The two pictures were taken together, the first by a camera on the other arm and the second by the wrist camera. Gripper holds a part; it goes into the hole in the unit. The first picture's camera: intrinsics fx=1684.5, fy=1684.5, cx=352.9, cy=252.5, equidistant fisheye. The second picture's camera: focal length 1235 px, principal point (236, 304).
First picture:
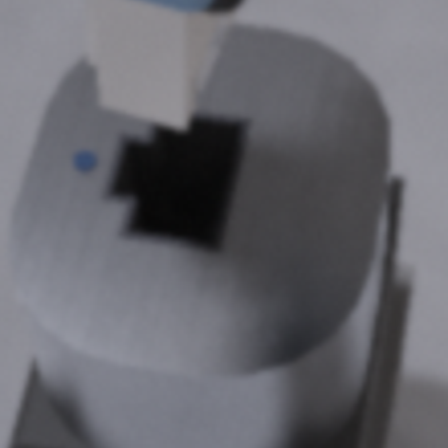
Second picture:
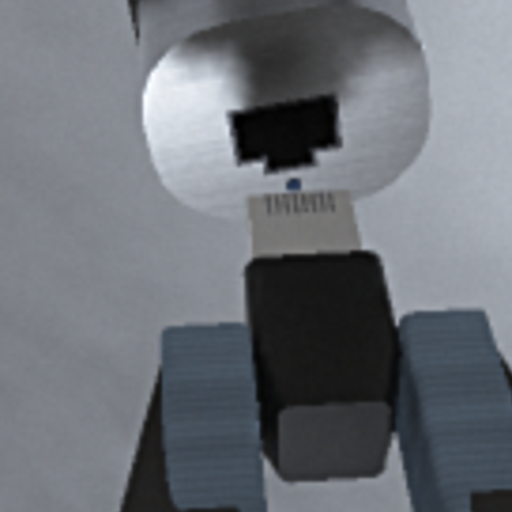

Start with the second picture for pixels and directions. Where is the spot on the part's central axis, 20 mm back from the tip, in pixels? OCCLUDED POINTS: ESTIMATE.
(316, 336)
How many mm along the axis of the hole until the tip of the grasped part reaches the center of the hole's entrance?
14.8 mm
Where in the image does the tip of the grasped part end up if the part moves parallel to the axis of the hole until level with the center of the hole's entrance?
(283, 134)
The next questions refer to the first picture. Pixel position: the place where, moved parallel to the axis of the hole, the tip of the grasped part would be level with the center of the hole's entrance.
(180, 172)
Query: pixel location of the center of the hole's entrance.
(186, 177)
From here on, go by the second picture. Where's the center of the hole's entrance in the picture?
(285, 130)
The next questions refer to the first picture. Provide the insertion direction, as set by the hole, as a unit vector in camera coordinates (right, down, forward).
[-0.03, 0.52, 0.85]
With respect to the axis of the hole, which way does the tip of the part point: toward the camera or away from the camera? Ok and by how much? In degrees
0°
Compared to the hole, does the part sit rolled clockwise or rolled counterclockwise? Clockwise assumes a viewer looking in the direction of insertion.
Clockwise
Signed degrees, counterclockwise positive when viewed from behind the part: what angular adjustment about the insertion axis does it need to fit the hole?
+7
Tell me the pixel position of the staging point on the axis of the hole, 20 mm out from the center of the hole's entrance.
(172, 22)
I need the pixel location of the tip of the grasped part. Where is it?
(169, 61)
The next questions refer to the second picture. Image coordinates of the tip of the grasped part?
(297, 214)
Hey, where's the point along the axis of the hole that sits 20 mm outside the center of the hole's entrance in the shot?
(306, 240)
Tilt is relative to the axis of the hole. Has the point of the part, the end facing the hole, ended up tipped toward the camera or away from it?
Away from it
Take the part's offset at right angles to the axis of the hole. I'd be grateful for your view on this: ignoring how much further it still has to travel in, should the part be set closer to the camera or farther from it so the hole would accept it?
closer
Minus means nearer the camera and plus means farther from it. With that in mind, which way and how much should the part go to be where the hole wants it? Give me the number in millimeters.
-0.6 mm
